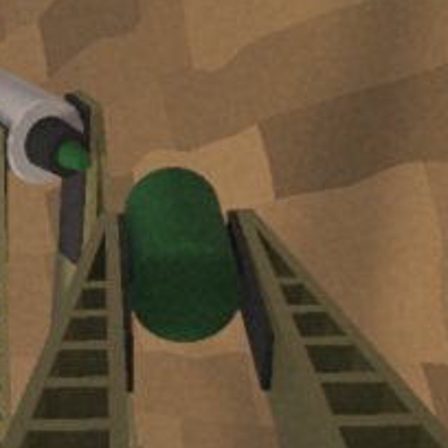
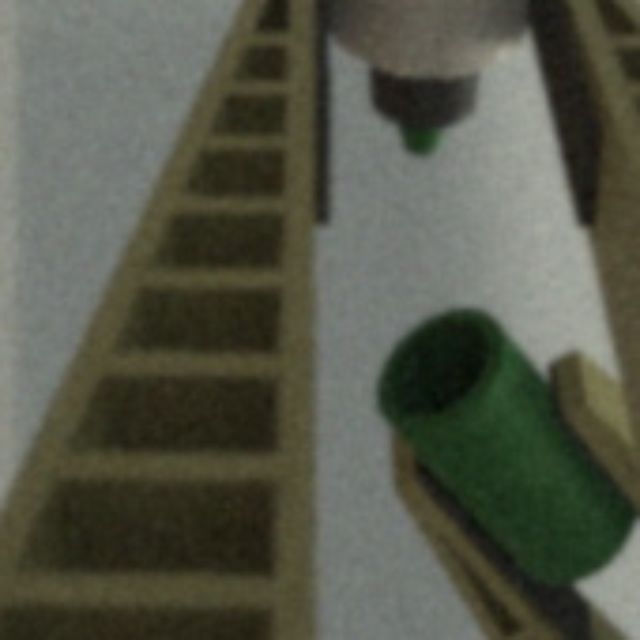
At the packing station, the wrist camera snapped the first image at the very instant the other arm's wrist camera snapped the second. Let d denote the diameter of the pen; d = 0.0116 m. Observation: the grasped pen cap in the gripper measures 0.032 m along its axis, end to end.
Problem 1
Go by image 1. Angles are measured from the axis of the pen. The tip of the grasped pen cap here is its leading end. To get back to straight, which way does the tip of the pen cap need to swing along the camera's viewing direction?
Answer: Toward the camera

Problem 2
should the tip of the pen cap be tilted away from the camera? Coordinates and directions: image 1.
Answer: no

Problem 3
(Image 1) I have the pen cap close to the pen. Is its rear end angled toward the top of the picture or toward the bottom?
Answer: Bottom

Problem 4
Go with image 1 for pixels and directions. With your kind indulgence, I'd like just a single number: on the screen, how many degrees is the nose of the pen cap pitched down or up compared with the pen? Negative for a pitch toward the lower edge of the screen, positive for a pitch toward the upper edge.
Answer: +18°

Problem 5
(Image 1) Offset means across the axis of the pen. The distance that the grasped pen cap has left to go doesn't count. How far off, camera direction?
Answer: 4.3 mm too close to the camera.

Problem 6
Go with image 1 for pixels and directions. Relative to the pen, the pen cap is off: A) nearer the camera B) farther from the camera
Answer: A

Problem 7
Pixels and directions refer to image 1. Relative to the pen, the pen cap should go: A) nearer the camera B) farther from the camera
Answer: B
